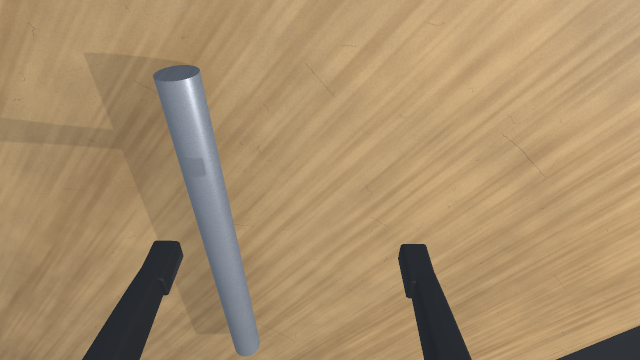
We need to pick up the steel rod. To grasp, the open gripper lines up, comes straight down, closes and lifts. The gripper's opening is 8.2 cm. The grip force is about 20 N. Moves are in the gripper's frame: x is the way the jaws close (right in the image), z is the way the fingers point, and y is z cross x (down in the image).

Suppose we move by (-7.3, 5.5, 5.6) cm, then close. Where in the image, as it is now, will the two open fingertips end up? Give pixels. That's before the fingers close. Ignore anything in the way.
(105, 239) and (245, 241)

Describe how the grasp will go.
It's held firmly, and lifts cleanly.

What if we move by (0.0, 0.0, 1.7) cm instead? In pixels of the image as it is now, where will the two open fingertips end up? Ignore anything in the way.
(194, 217) and (392, 220)
